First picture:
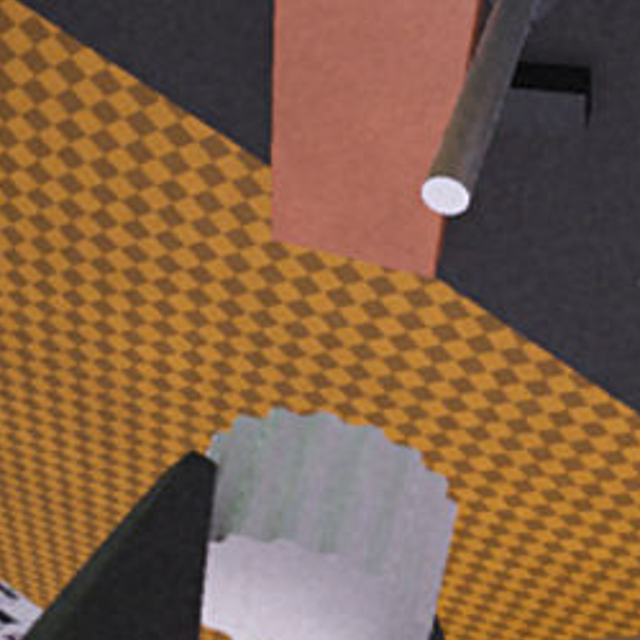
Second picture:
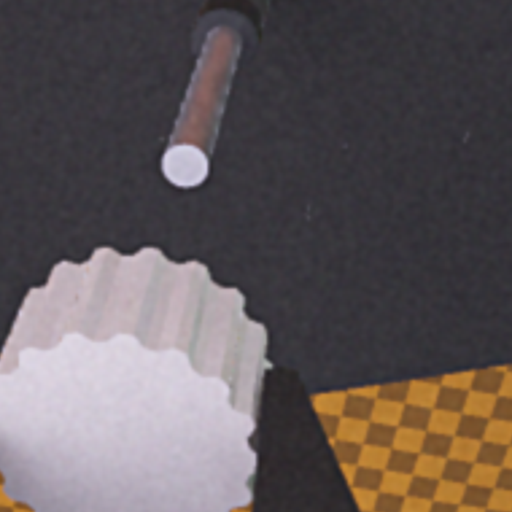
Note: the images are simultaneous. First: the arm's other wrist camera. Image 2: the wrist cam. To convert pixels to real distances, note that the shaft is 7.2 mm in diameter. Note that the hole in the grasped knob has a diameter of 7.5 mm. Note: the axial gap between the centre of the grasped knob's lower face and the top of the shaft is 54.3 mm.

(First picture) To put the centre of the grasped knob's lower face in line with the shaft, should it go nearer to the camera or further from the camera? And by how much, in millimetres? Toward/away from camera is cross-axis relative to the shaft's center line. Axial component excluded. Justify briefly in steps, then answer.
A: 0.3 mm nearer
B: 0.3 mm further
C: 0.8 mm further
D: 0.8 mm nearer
The first picture: leading end at (330, 489), shaft at (445, 195)
The second picture: leading end at (141, 359), shaft at (185, 165)
Let g be the gap along the axis, d the offset away from the first picture's camera, and s the offset to the right in the first picture
s ≈ -1.6 mm
In the first picture it looks 37.5 mm out along the axis: 0.7 g + 0.71 d = 37.5
In the second picture it looks 23.3 mm out along the axis: 0.44 g - 0.57 d + 0.69 s = 23.3
Solving: g = 54.4 mm, d = -0.8 mm
=> C
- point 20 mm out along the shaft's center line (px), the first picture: (411, 291)
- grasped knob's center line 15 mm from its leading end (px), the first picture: (299, 597)
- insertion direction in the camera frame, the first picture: [0.17, -0.79, 0.59]
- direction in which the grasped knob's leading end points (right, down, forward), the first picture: [0.13, -0.79, 0.60]
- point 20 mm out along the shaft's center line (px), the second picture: (167, 225)
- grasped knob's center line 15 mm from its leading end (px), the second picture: (120, 441)
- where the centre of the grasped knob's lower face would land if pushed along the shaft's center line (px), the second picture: (196, 164)
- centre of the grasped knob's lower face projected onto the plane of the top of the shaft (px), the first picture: (436, 189)
